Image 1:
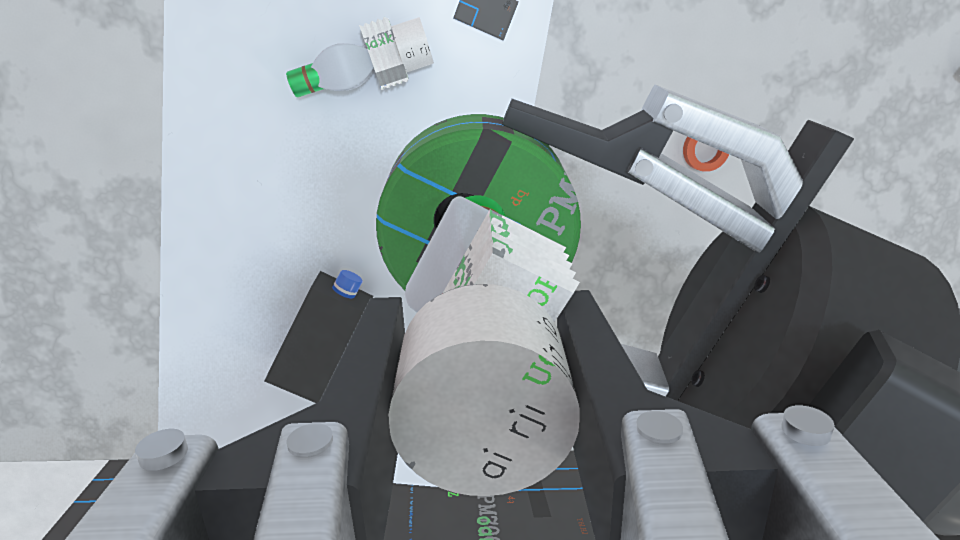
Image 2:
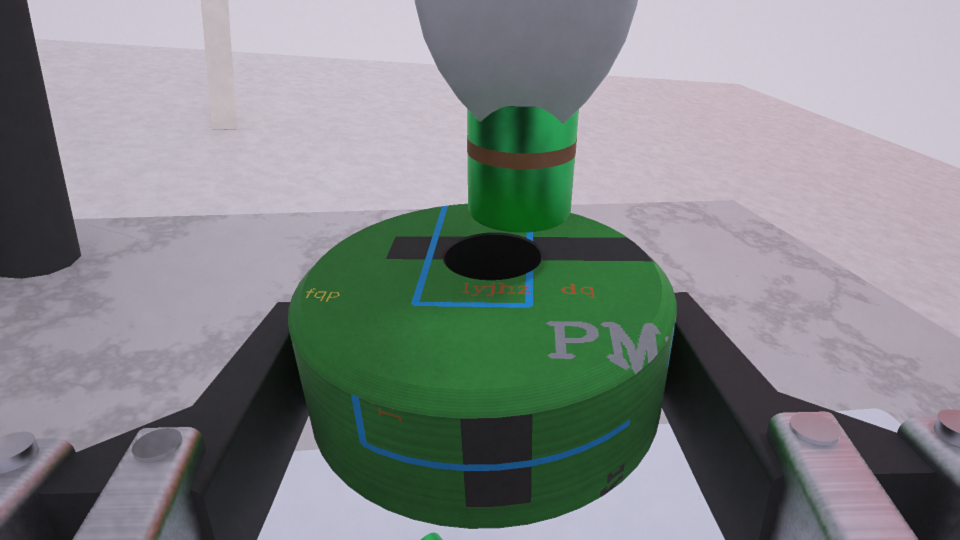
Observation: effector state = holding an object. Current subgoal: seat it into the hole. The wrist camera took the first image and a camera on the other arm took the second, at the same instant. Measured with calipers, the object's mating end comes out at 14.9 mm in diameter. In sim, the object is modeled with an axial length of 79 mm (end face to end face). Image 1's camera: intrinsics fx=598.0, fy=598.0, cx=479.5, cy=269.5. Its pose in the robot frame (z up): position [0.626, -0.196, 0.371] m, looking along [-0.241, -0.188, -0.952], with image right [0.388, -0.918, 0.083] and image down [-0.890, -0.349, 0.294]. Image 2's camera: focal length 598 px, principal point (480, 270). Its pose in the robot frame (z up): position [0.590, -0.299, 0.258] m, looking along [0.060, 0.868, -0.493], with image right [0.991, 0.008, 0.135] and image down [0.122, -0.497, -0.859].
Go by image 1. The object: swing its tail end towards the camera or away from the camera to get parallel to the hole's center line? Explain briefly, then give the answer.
If it were straight, the object would be seen about 22° from end-on
It's seen about 19° from end-on
Its tail end leans 22 - 19 = 3° towards the camera, so its tip points away from the camera
So: away
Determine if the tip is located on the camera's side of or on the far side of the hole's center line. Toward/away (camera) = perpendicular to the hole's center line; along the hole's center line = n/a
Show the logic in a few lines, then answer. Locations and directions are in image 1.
Image 1: tip at (477, 222), hole at (462, 221)
Image 2: tip at (519, 211), hole at (492, 254)
Let g be the gap along the axis, d the offset away from image 1's camera, and s the offset to the right in image 1
s ≈ 3.8 mm
In image 1 it looks 0.4 mm out along the axis: 0.36 g + 0.93 d - 0.03 s = 0.4
In image 2 it looks 6.2 mm out along the axis: 0.88 g - 0.19 d - 0.44 s = 6.2
Solving: g = 8.4 mm, d = -2.7 mm
So: camera's side
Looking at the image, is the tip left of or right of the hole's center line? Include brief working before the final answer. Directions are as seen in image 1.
Tip at (477, 222), hole at (462, 221)
Gap along the axis ≈ 8.3 mm
Pushed straight in, it lands at (476, 211)
Its miss has a component of 14.2 px right
Scale that way ≈ 3.74 px/mm
Offset = 14.2 / 3.74 = 3.8 mm
So: right
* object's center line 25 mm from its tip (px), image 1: (478, 261)
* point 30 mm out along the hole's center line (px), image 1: (461, 270)
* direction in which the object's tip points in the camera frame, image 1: [-0.02, -0.41, 0.91]
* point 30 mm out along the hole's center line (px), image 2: (487, 53)
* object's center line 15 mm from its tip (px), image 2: (522, 108)
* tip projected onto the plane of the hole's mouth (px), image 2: (519, 261)
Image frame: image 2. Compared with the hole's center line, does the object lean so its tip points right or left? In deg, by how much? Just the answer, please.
2° left
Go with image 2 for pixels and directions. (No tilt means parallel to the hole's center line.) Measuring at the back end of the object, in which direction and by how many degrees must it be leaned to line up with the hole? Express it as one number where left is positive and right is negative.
+2°
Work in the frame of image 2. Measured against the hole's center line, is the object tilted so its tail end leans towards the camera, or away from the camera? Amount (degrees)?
1° away
